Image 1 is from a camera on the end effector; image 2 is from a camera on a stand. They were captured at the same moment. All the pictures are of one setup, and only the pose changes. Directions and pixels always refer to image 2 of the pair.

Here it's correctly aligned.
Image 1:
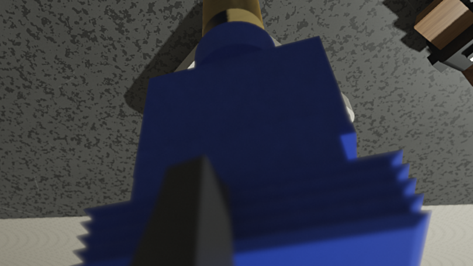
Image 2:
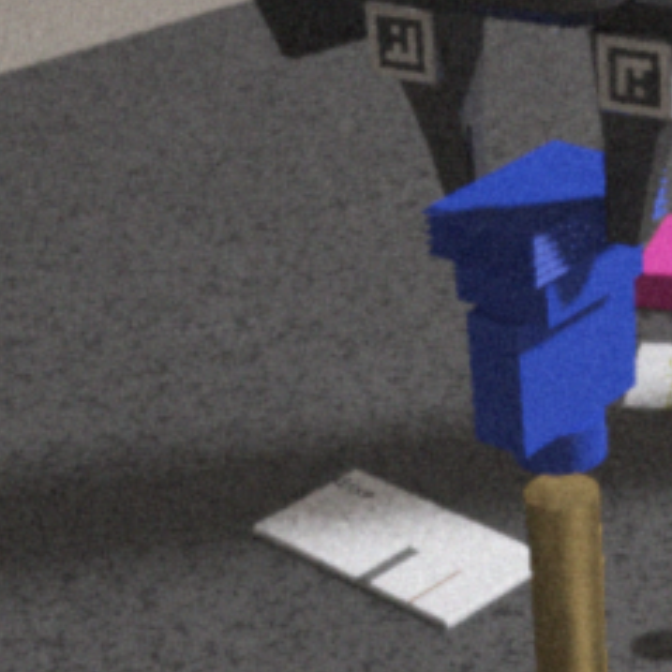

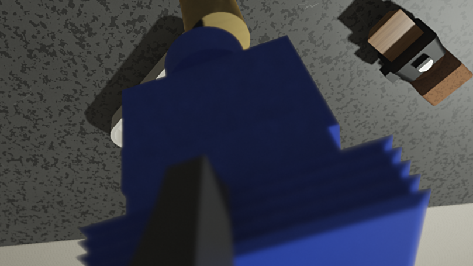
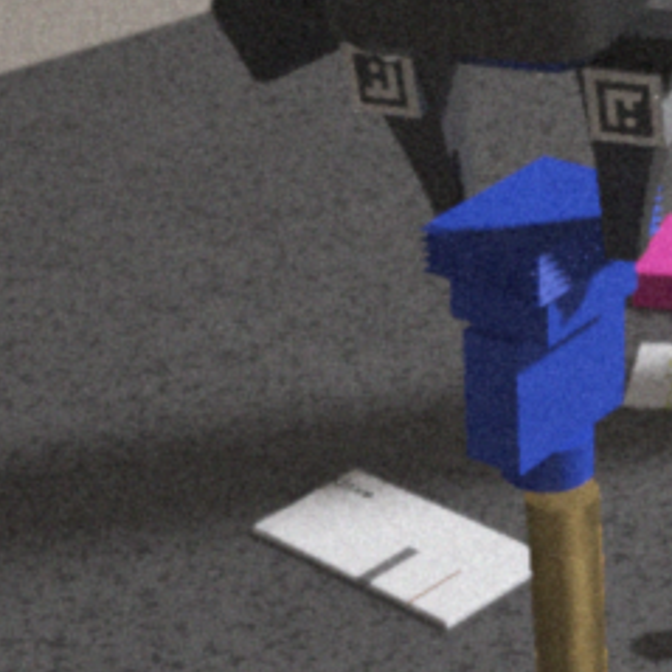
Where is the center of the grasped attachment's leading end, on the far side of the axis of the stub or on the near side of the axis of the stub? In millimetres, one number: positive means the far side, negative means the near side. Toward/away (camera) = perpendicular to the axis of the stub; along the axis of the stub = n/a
-4
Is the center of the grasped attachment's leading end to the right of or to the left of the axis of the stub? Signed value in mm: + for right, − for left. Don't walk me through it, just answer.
-3
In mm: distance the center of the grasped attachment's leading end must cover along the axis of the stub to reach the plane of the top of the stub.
9 mm

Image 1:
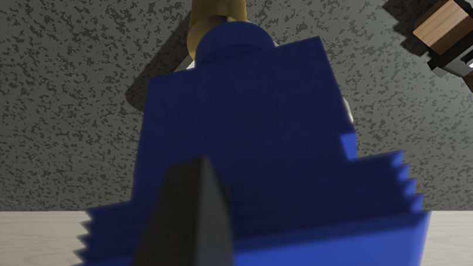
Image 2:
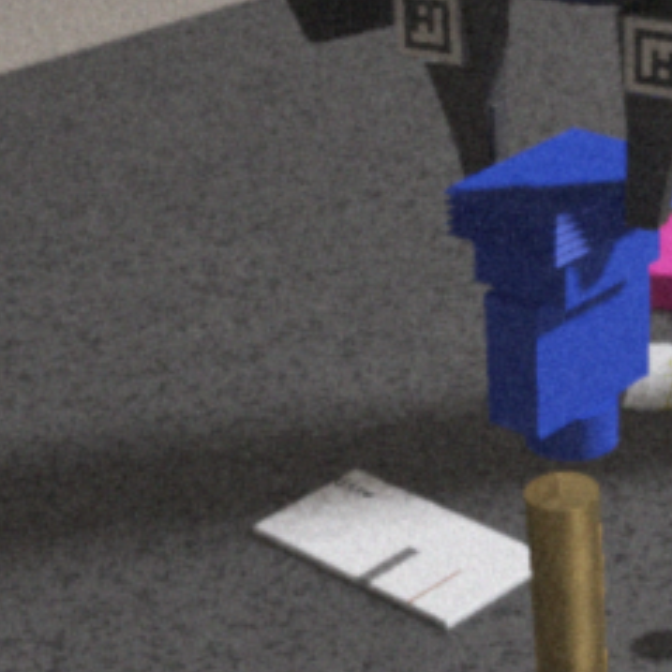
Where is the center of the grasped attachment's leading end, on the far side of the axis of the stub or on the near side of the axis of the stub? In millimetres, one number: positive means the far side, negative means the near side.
+5
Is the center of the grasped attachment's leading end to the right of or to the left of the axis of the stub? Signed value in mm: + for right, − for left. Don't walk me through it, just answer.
+3
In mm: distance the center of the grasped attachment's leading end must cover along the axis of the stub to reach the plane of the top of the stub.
11 mm

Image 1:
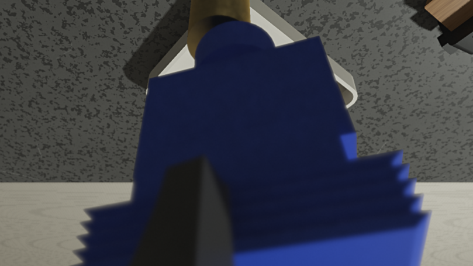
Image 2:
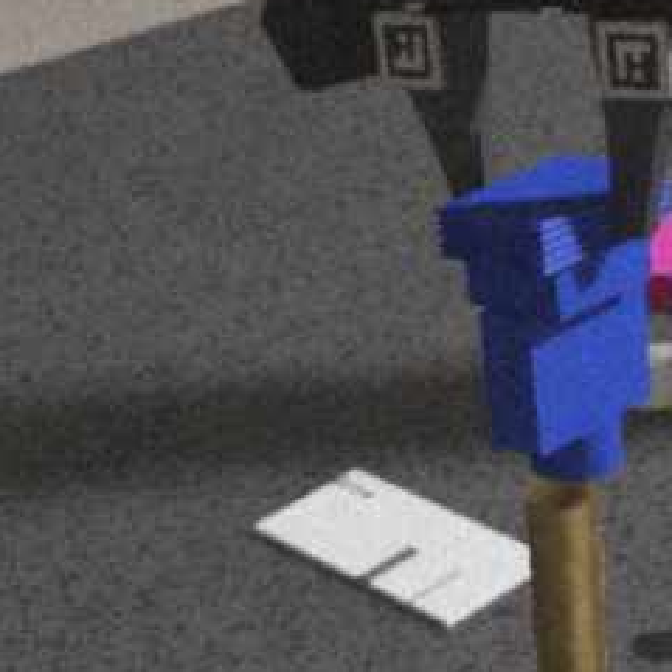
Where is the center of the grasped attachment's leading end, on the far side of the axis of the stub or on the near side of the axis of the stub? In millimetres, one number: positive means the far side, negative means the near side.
+2
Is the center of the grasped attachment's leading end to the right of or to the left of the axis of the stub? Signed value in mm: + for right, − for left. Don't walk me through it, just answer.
+4
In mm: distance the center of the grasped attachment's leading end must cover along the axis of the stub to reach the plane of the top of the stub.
6 mm

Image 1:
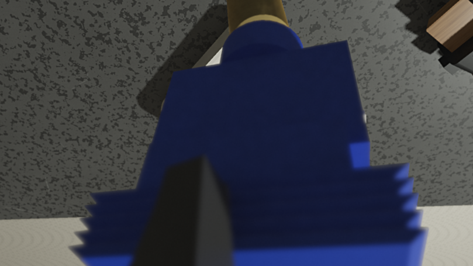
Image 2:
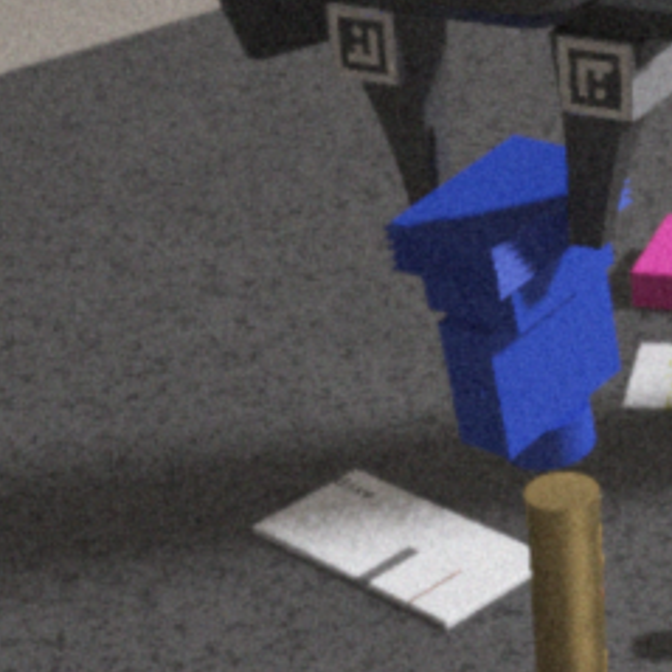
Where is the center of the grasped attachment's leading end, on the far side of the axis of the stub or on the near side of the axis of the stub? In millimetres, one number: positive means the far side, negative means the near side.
+2
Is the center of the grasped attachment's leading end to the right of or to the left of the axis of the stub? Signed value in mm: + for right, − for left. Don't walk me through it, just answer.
-2
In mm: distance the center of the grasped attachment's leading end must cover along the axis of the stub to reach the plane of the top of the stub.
12 mm

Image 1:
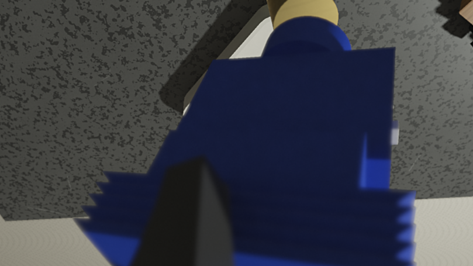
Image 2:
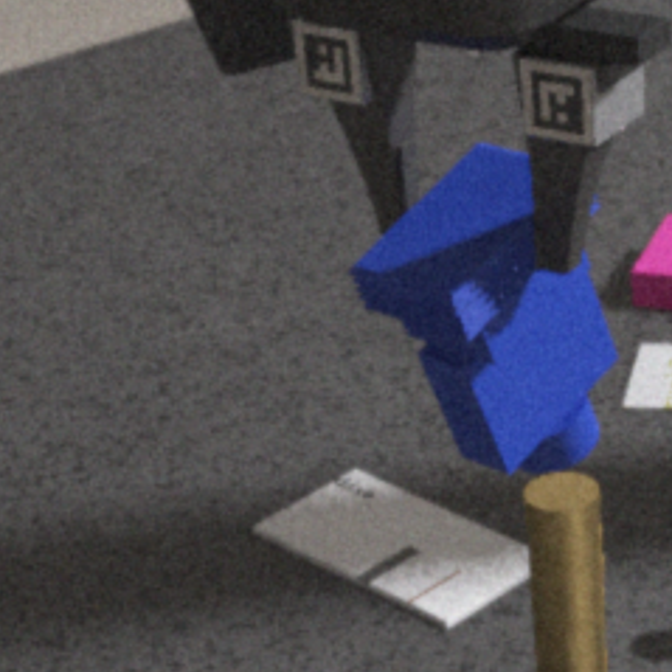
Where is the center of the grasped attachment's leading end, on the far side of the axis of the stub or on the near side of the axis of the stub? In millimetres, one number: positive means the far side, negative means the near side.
-2
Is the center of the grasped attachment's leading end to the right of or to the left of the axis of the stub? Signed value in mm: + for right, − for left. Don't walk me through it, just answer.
-1
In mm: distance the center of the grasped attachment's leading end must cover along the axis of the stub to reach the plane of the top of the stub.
15 mm
